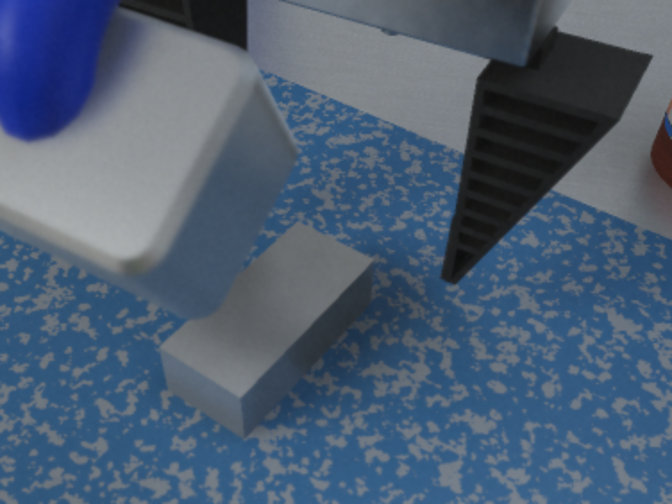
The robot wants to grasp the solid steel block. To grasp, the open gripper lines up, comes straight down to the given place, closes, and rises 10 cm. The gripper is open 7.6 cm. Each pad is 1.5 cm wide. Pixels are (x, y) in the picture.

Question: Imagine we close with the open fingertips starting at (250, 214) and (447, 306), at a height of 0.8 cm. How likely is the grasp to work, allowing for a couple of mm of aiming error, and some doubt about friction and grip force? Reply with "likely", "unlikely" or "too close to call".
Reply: too close to call
